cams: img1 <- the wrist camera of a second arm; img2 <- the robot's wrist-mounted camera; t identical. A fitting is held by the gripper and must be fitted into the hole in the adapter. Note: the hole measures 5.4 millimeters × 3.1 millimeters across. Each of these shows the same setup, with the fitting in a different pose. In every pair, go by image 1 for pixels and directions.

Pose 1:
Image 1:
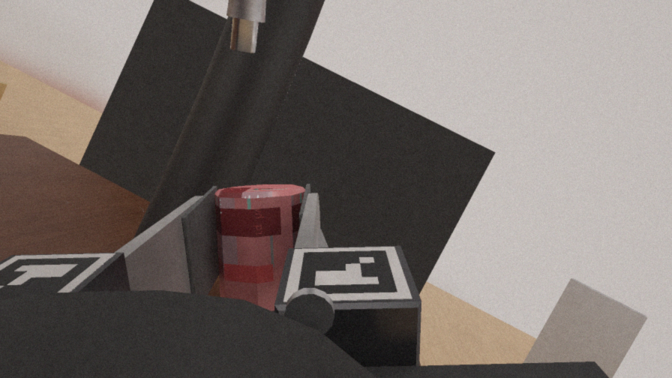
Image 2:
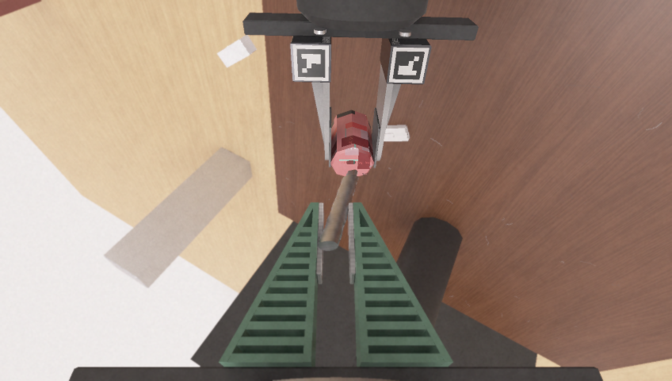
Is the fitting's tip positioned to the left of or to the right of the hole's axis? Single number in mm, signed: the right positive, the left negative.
-3.0

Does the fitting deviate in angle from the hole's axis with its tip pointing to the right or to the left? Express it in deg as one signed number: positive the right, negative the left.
-9

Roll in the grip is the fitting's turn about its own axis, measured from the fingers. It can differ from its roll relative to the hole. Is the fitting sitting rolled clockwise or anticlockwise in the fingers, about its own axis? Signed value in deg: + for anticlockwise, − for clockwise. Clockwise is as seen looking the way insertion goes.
19

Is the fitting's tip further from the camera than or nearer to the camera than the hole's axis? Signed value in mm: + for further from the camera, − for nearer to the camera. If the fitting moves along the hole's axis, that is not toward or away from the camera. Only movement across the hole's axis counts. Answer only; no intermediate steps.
-24.3
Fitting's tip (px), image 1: x=242, y=50

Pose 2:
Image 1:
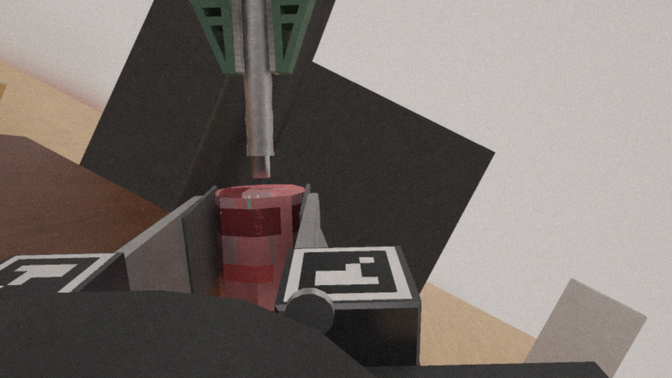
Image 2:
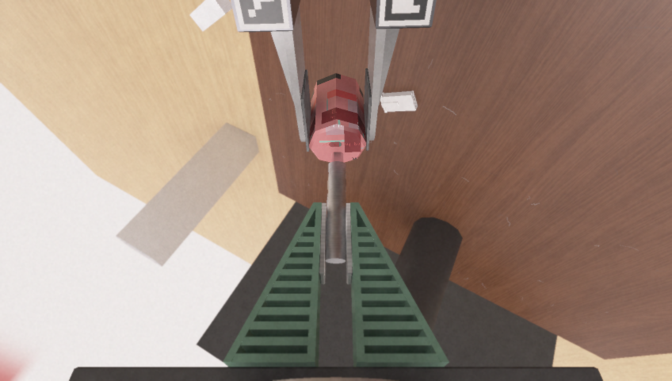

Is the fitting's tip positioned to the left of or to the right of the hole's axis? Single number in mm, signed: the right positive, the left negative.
-0.3

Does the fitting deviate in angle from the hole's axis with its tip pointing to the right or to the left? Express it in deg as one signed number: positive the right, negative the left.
-1

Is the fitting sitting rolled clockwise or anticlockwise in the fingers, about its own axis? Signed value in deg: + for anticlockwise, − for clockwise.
0

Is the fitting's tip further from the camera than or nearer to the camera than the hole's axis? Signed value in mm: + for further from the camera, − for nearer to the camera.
2.9
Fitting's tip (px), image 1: x=261, y=177

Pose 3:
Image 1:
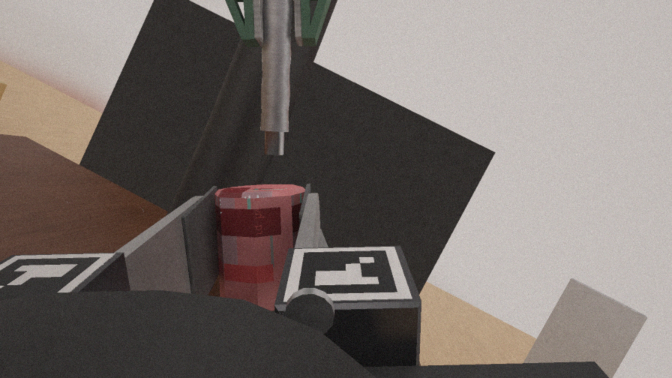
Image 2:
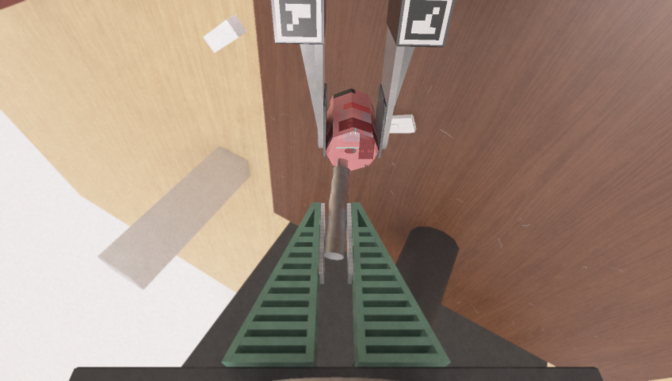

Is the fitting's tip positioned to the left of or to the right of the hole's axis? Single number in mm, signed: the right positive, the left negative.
3.2

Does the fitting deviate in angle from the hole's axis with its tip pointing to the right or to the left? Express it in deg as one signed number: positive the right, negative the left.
-4

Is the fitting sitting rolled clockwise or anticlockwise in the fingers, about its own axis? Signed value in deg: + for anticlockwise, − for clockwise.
-11

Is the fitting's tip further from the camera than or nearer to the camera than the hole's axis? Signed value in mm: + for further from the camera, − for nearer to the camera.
-3.3
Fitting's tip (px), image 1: x=273, y=154
